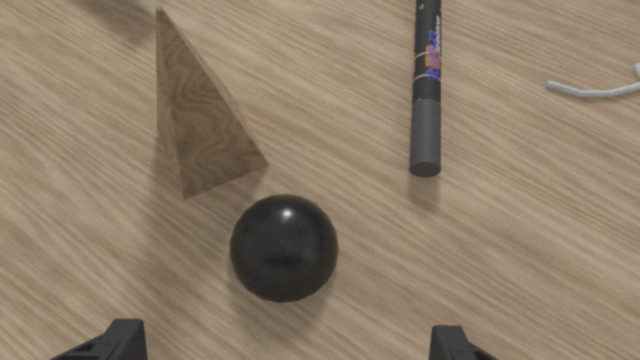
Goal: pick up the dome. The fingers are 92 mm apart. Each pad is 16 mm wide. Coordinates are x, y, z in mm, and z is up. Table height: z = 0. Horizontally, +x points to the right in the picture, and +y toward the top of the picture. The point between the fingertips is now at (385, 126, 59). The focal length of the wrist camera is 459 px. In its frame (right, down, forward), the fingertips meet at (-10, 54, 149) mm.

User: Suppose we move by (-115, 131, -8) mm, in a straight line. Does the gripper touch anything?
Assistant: Yes

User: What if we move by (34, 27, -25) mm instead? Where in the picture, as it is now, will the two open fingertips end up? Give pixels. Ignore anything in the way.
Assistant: (264, 282) and (493, 287)

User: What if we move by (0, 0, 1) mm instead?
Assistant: (145, 342) and (429, 348)

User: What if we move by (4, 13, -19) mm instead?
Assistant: (180, 314) and (426, 319)

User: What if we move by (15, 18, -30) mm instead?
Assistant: (216, 306) and (444, 311)

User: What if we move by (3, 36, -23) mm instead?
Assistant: (188, 257) and (414, 262)

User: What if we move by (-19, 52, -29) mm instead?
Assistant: (146, 226) and (358, 230)
